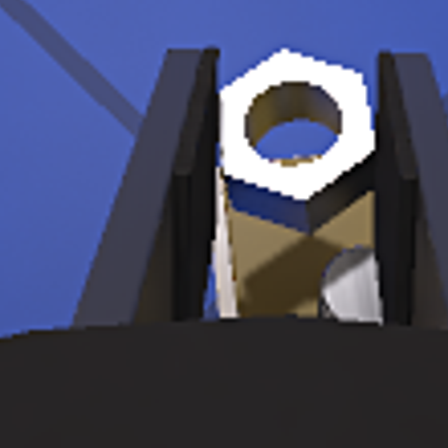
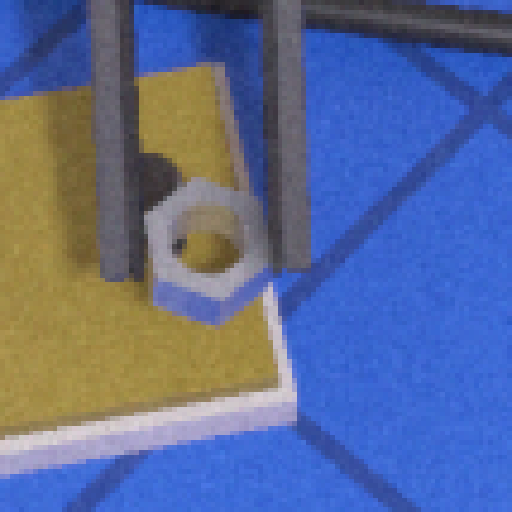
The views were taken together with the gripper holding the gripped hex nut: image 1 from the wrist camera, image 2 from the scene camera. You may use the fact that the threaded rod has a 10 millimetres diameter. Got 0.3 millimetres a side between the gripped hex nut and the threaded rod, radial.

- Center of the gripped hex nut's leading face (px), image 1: (299, 162)
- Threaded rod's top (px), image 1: (366, 286)
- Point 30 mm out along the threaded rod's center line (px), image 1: (382, 160)
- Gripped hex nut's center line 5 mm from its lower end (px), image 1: (295, 139)
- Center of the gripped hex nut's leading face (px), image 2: (204, 266)
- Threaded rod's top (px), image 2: (147, 181)
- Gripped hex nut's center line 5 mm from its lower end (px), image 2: (206, 250)
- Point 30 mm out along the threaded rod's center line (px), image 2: (139, 67)
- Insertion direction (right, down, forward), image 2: [0.01, 0.60, 0.80]
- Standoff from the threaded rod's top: 1.0 mm
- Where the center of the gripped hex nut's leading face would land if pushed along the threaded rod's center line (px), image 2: (204, 270)
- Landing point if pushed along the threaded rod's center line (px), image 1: (298, 166)

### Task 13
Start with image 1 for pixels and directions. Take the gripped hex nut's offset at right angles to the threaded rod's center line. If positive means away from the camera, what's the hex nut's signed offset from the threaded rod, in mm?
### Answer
+13.6 mm

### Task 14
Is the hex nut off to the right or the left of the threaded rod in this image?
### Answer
The left

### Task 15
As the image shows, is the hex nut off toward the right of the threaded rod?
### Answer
No
